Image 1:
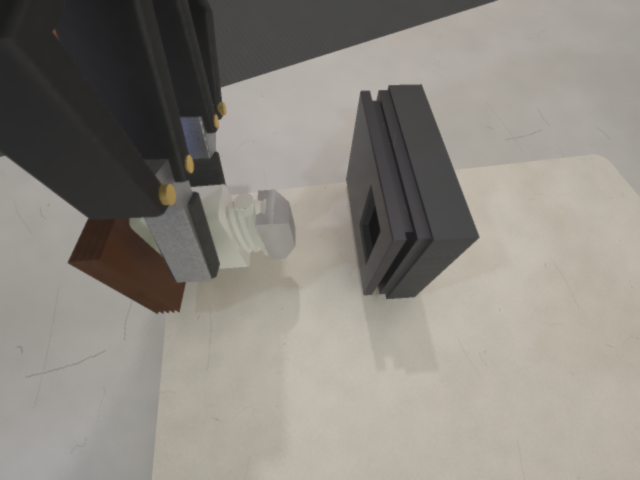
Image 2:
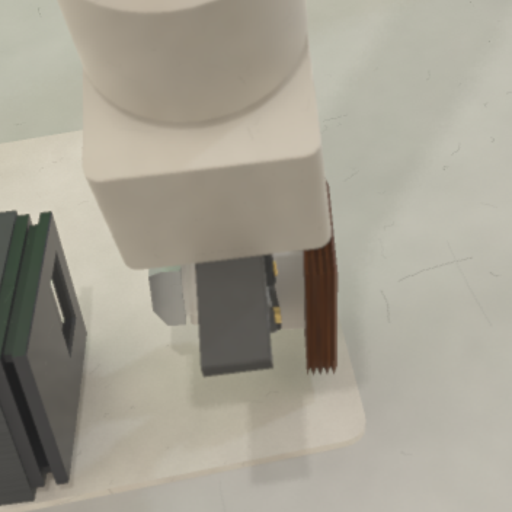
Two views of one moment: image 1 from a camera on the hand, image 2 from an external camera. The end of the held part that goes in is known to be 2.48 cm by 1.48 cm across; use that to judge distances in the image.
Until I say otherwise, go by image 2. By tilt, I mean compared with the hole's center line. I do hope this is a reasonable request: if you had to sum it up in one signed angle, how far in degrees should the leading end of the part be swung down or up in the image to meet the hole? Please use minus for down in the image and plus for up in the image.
-4.6°
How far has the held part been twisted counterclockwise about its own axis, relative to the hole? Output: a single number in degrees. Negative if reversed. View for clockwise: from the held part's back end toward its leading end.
4.3
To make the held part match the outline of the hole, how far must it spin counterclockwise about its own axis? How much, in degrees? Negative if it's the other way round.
-4.3
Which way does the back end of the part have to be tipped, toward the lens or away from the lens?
Toward the lens
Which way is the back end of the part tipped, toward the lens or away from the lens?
Away from the lens
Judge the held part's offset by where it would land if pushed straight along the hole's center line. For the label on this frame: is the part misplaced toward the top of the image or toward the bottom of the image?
Top
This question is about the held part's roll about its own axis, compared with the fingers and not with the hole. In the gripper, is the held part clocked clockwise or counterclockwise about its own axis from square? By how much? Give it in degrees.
18.6° clockwise
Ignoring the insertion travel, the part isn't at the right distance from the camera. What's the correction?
Move it farther from the camera.
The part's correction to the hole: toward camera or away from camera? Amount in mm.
Away from camera, 3.0 mm.
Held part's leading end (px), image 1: (292, 225)
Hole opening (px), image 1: (368, 227)
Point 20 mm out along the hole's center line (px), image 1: (317, 230)
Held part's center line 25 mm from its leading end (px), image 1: (226, 230)
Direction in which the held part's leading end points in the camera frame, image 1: [1.00, -0.08, -0.03]
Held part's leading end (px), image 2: (151, 283)
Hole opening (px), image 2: (63, 304)
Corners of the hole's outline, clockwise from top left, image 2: (56, 254), (75, 317), (70, 355), (50, 290)
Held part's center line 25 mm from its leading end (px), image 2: (228, 280)
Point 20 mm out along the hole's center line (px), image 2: (124, 296)
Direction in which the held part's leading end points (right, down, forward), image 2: [-1.00, 0.04, -0.08]
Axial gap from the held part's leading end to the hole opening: 29.6 mm
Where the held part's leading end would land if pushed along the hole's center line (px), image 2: (60, 295)
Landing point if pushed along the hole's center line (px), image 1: (370, 221)
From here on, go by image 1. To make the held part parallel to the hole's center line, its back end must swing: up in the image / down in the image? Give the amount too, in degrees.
1.4° up
